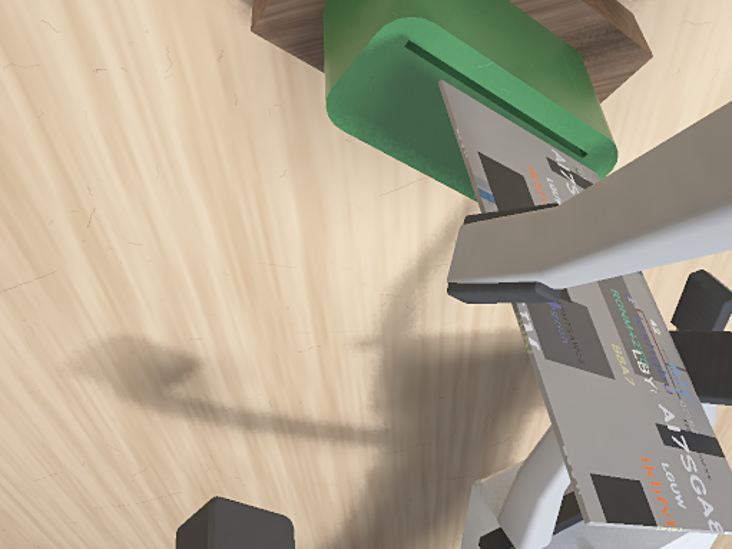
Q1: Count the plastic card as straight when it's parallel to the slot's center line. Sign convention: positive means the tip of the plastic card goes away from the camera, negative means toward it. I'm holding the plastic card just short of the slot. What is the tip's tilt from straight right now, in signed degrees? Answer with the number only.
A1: -8
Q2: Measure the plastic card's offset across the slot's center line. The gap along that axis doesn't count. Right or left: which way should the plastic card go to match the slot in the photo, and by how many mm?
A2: Left, 3.1 mm
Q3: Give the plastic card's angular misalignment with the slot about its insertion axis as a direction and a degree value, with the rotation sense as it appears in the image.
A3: clockwise 4 deg
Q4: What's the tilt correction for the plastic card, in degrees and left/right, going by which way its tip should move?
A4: 5° right
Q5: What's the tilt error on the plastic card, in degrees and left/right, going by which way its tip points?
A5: 5° left
